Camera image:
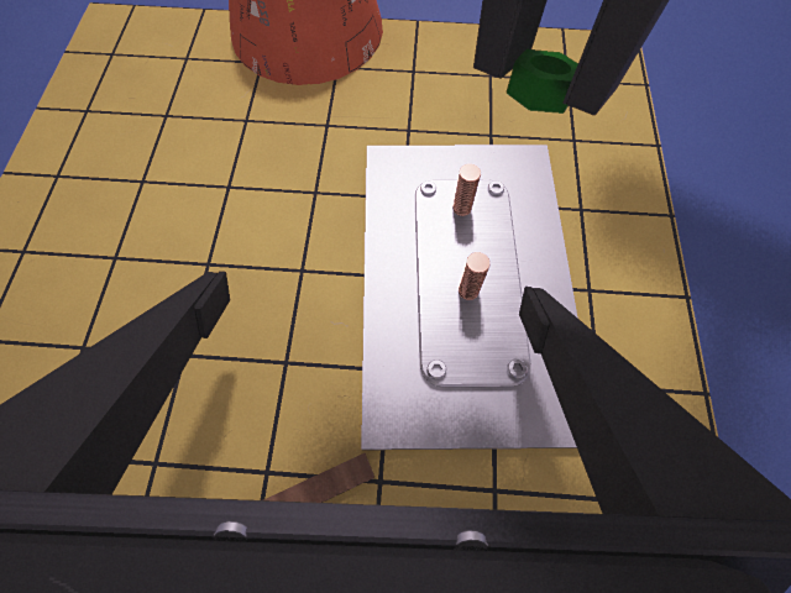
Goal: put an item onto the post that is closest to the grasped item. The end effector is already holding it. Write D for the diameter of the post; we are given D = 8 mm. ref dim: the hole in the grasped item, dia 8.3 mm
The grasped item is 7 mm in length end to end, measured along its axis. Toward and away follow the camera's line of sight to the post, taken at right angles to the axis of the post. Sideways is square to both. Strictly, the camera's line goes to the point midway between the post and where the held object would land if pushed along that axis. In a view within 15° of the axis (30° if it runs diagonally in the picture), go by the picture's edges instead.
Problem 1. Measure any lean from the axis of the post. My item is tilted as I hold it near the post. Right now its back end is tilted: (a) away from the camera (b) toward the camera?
a
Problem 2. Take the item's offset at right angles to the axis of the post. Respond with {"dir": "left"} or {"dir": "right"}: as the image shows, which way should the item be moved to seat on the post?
{"dir": "left"}
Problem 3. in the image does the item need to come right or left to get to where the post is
left
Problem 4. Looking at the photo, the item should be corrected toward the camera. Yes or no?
Yes
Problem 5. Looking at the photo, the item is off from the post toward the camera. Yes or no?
No
